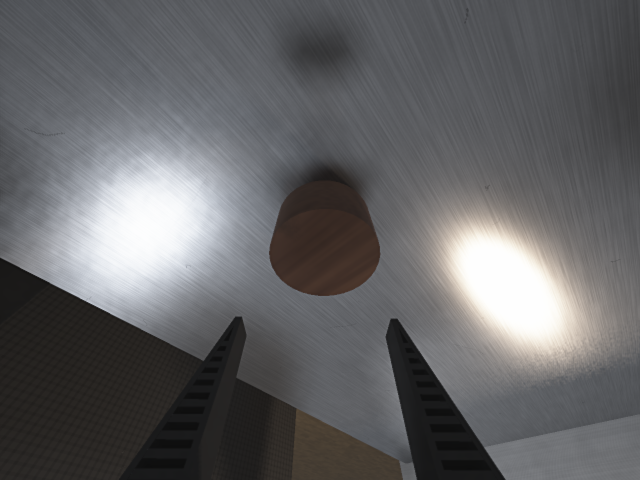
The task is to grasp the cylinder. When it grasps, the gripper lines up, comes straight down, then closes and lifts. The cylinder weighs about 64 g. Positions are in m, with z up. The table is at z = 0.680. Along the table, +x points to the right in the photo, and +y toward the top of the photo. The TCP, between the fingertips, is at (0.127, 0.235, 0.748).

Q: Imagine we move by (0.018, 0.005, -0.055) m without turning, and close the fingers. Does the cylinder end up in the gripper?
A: No.
